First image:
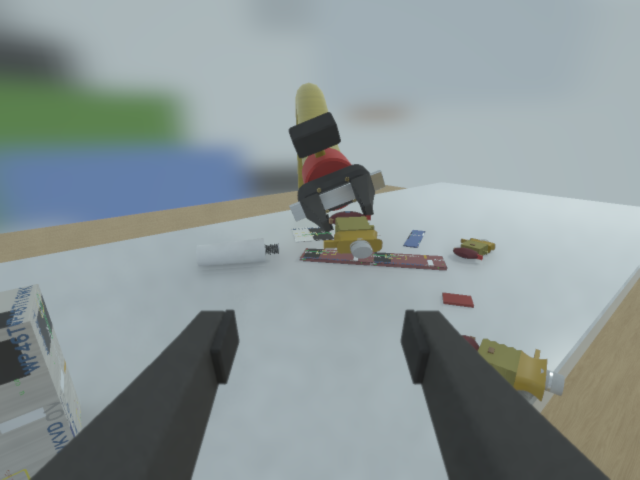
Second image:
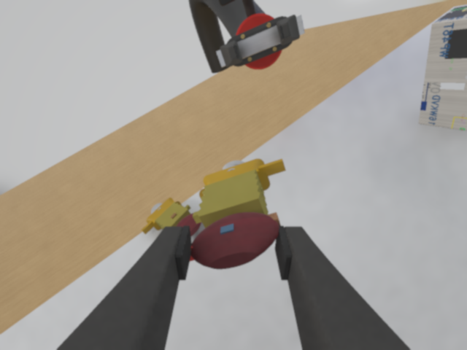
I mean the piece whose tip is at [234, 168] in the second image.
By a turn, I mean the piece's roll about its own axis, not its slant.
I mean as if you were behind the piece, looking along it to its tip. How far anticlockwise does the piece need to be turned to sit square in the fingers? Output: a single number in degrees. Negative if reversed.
-20
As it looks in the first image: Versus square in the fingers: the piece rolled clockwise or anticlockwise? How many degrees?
clockwise, 20 deg
